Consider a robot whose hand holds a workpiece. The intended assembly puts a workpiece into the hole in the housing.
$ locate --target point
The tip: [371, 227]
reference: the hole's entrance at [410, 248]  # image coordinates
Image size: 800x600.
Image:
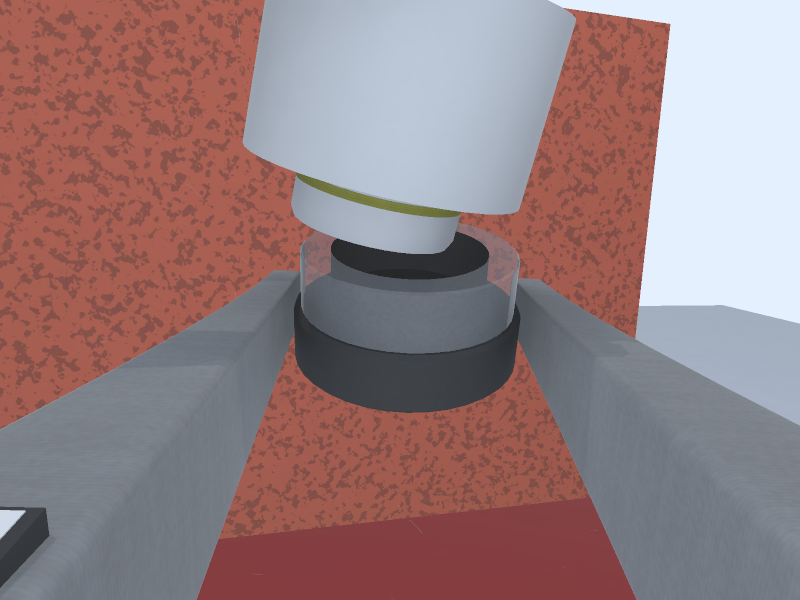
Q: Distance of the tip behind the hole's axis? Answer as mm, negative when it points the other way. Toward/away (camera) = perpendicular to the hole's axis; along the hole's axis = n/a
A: -5

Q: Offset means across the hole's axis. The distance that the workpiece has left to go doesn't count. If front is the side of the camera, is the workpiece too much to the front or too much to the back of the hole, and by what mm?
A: Too much to the front, 5 mm.

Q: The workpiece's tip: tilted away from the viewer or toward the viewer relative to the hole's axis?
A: Toward

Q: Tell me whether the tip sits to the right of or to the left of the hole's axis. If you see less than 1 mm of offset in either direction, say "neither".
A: Left

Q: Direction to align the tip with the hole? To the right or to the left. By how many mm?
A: 8 mm right

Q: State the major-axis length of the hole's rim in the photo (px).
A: 158

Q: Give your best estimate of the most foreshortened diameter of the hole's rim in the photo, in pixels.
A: 55

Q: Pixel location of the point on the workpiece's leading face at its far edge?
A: [372, 211]

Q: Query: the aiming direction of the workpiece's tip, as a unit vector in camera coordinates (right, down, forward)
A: [-0.23, 0.92, 0.32]

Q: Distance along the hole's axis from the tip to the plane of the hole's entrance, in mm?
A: 6 mm

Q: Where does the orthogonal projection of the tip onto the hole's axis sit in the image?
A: [411, 220]

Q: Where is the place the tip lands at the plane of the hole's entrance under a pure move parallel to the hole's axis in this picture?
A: [370, 256]
